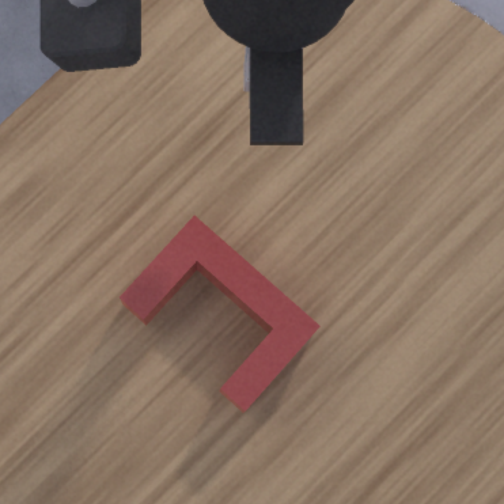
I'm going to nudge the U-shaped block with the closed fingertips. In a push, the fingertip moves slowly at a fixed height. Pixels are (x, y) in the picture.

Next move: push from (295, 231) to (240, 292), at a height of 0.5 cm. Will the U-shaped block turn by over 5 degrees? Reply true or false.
false
